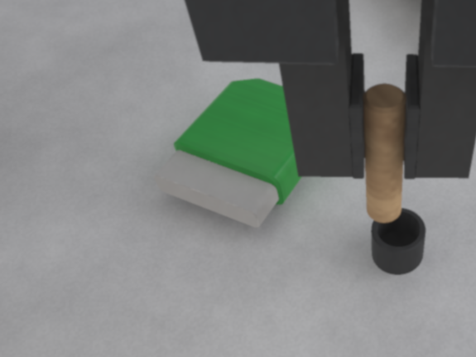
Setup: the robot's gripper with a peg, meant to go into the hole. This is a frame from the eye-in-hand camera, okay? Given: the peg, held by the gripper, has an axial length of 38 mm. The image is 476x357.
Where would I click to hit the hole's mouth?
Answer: [398, 228]
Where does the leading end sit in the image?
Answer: [383, 210]
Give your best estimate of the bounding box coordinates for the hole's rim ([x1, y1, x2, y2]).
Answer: [376, 211, 420, 246]
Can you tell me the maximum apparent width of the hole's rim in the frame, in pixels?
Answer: 44 px
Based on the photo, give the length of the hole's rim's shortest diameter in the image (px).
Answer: 36 px
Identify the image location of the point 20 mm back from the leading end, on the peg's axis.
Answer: [384, 157]
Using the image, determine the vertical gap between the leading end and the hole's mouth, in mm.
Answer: 8.1 mm
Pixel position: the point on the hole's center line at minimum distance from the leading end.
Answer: [399, 210]
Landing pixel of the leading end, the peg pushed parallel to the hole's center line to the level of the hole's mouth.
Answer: [383, 228]
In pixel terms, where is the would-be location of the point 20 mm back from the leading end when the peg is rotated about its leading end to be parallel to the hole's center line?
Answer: [384, 157]
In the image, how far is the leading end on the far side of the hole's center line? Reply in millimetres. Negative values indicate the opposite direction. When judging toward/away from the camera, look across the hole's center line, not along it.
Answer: -0.2
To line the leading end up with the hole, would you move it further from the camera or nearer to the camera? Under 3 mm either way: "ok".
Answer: ok
